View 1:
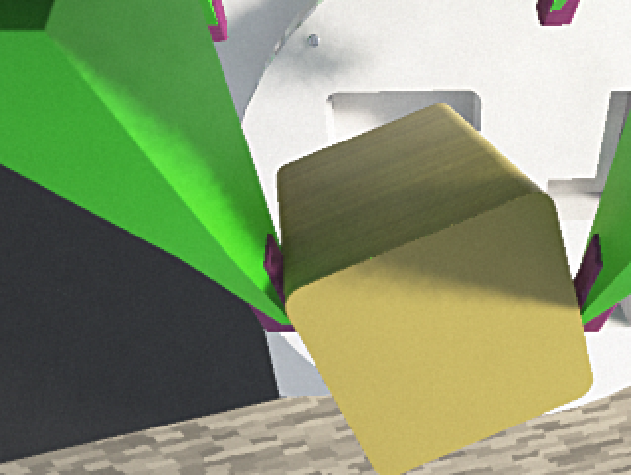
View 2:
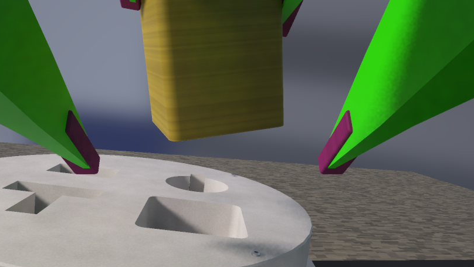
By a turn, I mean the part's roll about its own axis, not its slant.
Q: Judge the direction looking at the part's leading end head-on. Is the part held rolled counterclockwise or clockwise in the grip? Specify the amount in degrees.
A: 18 degrees clockwise
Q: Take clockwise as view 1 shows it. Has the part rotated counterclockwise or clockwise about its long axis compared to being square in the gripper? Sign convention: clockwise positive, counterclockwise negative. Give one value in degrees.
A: -18
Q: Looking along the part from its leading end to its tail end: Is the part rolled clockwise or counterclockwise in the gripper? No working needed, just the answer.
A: Clockwise
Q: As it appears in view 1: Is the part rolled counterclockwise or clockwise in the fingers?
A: Counterclockwise
